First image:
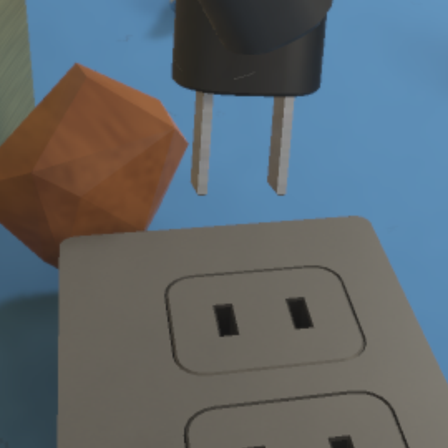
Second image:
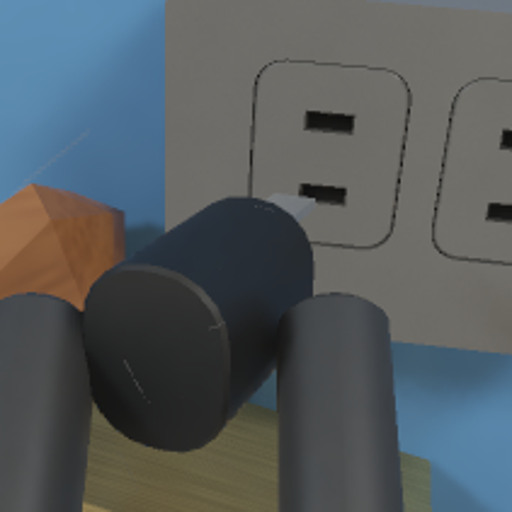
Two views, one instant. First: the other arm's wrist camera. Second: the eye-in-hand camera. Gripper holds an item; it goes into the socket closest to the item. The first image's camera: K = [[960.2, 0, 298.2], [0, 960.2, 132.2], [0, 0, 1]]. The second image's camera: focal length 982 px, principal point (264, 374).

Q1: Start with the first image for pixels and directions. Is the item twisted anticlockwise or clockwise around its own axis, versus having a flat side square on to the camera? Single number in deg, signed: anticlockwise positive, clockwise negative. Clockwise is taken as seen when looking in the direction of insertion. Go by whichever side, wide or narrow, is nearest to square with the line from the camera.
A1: 14
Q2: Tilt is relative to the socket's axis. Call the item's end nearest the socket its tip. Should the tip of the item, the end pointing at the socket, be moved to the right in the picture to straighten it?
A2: Yes
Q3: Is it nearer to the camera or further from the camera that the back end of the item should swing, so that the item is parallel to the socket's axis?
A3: nearer
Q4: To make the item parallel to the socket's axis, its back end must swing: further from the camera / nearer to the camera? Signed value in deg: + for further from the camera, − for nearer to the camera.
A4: -15
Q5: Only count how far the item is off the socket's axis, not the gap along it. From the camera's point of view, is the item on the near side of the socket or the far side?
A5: The far side.
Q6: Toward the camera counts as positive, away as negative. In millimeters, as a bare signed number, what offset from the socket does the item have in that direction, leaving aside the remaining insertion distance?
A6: -2
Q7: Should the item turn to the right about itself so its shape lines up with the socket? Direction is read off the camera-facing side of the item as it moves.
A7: no
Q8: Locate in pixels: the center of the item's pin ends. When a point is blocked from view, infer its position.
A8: (237, 190)
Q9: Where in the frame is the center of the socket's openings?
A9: (262, 316)
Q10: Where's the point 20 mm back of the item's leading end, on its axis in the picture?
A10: (246, 66)
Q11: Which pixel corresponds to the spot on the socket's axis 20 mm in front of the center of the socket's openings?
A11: (267, 218)
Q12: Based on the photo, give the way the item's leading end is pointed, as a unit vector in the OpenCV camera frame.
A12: [-0.09, 0.97, 0.24]
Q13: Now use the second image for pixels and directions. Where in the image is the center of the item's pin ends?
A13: (293, 240)
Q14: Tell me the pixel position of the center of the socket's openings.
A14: (325, 159)
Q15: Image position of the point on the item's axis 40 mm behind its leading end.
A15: (177, 341)
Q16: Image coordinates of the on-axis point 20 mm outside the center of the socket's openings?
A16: (316, 204)
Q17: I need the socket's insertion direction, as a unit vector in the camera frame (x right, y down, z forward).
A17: [0.13, -0.53, 0.84]
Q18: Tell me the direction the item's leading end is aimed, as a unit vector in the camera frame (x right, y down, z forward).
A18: [0.36, -0.41, 0.84]
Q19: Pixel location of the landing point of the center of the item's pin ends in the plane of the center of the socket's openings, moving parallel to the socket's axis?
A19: (307, 182)
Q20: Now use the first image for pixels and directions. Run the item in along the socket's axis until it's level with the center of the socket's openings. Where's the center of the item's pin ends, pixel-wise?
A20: (234, 308)
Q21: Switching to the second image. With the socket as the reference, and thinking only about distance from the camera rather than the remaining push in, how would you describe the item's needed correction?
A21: Closer to the camera
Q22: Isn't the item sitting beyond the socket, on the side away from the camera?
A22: Yes
